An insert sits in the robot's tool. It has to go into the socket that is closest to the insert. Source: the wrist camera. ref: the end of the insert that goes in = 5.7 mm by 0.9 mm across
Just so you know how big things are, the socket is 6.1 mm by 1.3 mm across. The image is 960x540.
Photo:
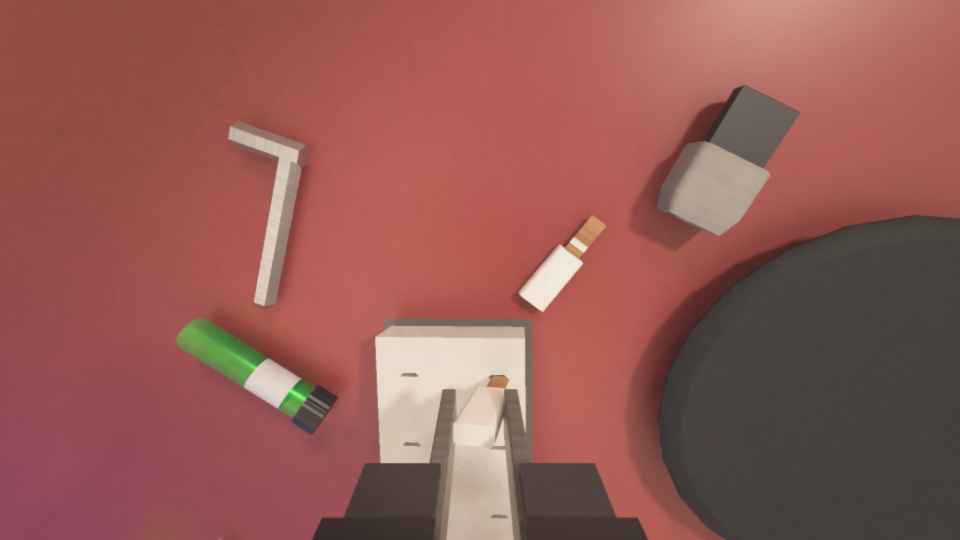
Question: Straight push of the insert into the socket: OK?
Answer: Not yet. Tilt the insert's tail end 7° right and 2° toward the camera, pivoting on its tip. Shift the insert 0.8 mm left and 0.8 mm away from the camera. Then guide it straight in.
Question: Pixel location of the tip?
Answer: (500, 377)
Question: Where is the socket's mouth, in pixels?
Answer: (497, 376)
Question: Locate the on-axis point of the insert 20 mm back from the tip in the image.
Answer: (486, 406)
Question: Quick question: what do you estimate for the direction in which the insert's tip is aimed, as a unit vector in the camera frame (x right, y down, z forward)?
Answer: [0.23, -0.11, 0.97]
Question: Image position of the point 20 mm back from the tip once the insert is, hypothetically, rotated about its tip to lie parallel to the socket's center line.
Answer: (496, 405)
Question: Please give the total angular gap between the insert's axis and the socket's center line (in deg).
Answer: 7°
